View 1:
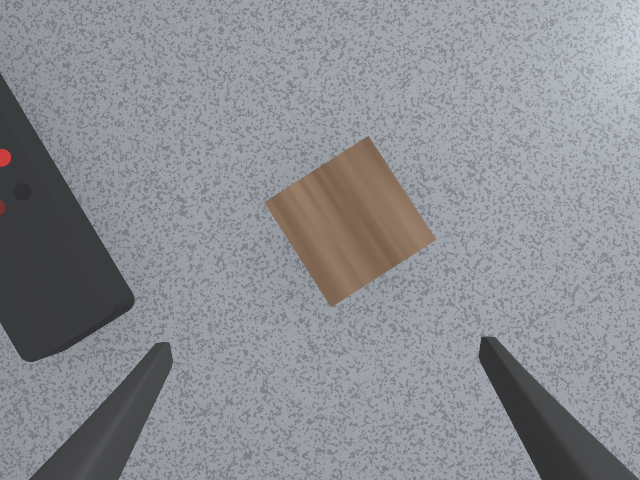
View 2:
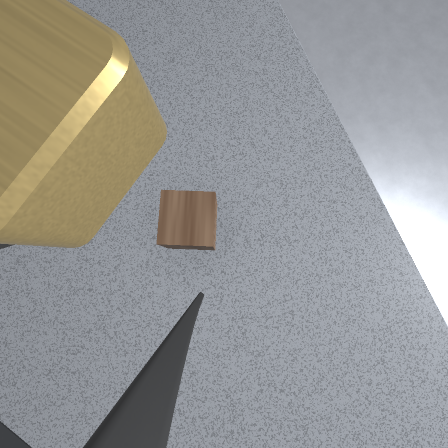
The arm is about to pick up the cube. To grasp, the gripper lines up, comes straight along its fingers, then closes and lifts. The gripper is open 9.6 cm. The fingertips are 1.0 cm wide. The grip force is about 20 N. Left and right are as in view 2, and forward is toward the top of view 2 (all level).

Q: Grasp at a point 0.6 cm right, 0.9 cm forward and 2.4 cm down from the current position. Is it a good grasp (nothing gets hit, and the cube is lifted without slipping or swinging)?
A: No
